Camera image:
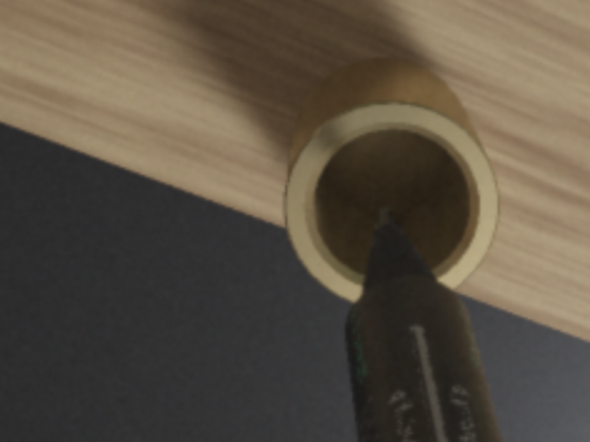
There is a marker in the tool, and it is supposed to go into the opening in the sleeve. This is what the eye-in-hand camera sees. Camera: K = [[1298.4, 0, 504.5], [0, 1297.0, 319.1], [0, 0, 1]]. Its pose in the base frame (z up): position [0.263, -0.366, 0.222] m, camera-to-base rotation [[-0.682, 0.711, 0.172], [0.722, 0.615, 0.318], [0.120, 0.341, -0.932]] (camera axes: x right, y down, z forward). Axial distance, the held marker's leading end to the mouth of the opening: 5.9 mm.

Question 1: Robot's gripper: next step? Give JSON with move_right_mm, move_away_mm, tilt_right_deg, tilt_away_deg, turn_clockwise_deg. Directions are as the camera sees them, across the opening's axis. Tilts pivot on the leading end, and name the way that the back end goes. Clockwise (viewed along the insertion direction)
{"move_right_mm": 1.3, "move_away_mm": 1.2, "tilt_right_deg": -2, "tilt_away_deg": -12, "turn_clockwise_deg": 0}

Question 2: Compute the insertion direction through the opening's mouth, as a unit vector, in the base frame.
[0.00, 0.00, -1.00]

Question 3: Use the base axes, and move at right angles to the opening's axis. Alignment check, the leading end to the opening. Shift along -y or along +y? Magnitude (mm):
+y, 1.8 mm

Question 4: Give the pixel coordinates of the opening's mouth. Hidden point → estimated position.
(392, 208)

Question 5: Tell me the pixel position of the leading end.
(384, 212)

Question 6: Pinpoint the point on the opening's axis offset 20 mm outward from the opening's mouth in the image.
(398, 248)

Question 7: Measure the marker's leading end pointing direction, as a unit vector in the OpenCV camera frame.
[-0.17, -0.52, 0.84]

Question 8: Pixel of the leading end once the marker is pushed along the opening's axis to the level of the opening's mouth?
(382, 201)

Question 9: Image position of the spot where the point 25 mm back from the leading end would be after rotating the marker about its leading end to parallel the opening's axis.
(391, 266)
